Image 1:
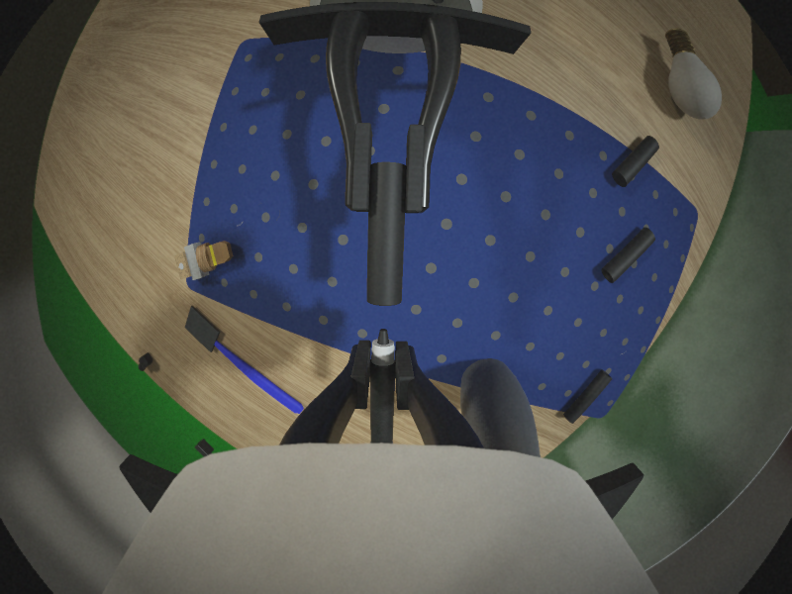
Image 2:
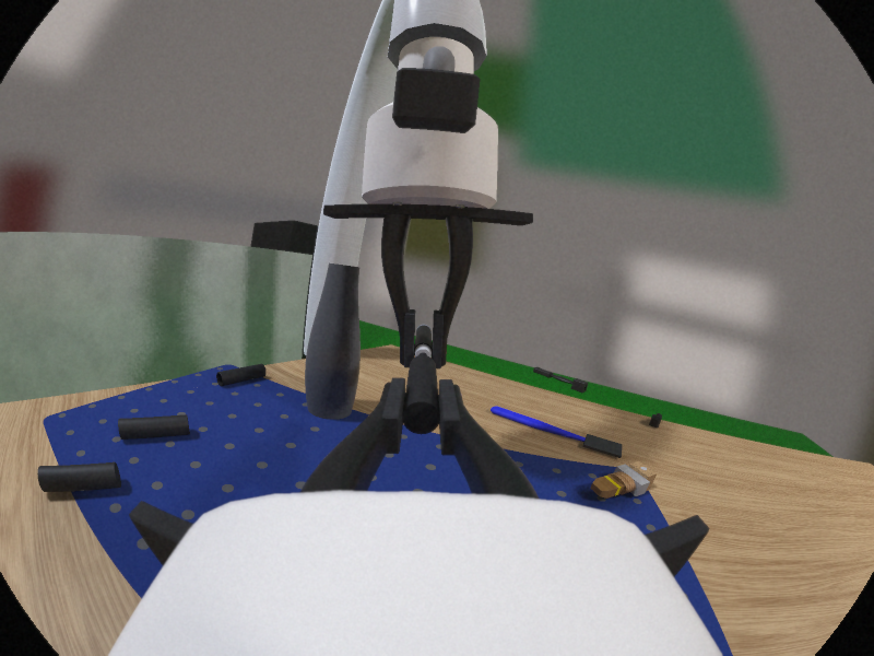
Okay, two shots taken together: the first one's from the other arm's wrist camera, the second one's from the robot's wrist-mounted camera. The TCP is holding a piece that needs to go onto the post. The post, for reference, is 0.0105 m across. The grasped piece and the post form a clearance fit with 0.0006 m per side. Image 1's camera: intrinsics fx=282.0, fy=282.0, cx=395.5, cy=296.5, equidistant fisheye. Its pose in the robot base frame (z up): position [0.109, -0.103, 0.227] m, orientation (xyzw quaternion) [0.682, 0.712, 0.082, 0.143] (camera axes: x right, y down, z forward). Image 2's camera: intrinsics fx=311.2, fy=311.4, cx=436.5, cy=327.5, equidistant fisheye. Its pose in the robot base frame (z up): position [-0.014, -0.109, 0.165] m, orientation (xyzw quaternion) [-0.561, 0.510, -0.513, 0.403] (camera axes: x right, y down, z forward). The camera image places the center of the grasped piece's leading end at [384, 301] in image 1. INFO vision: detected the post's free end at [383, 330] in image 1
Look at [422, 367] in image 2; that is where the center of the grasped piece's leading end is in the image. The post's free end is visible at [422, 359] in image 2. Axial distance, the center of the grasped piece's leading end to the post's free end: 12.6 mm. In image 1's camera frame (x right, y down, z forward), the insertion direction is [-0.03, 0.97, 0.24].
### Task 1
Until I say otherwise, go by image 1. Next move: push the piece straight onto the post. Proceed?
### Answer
Yes. It's lined up and straight, so slide it straight on.
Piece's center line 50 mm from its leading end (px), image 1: [388, 177]
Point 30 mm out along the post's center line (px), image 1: [385, 259]
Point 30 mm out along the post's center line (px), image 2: [422, 380]
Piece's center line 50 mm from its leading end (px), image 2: [421, 412]
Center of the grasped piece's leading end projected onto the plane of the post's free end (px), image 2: [422, 359]
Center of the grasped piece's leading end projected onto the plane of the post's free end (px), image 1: [383, 330]
